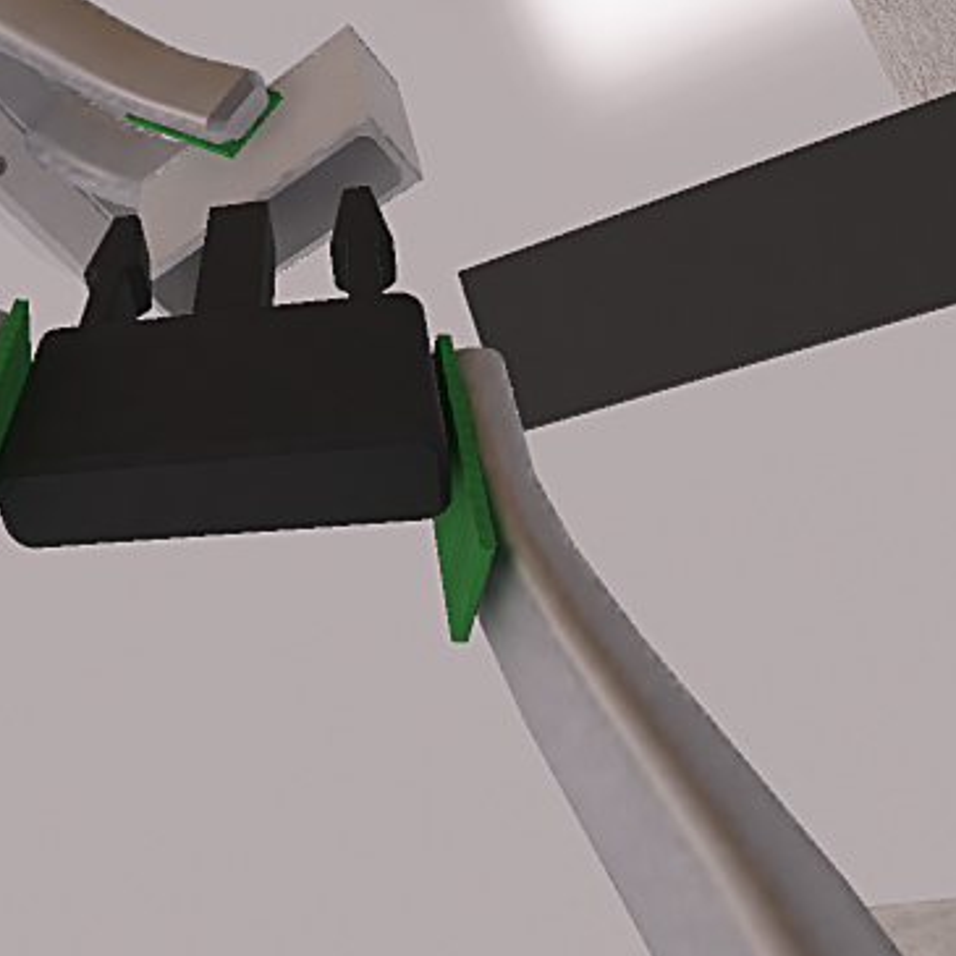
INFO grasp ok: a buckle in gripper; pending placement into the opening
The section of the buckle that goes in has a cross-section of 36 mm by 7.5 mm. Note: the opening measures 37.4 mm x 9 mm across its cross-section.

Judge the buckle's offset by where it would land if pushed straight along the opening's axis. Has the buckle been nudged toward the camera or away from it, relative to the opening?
Toward it
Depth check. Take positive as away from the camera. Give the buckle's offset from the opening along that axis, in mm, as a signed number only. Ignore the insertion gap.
-4.6
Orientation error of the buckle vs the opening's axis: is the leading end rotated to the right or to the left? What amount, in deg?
3° right
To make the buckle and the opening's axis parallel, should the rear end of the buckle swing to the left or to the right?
Right
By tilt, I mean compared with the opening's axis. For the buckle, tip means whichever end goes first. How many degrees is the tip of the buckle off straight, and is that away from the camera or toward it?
4°, away from the camera
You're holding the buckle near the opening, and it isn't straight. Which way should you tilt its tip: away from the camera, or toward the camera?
toward
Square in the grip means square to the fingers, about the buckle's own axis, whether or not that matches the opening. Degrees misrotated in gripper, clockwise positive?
-13°
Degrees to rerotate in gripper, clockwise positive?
+13°
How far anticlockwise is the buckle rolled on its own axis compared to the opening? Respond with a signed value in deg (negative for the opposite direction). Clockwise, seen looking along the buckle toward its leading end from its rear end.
-30
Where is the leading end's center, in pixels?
x=243, y=228
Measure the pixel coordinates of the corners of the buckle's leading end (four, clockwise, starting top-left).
x=111, y=217, x=371, y=185, x=377, y=238, x=124, y=268
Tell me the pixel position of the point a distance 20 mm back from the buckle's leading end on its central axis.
x=234, y=317
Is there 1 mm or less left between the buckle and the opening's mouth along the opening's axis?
No
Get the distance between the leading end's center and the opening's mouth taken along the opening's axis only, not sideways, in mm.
5.1
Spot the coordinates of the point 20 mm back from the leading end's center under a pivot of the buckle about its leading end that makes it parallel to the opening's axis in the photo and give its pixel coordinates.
x=244, y=327
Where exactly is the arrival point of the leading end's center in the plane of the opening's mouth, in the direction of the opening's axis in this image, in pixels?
x=243, y=206
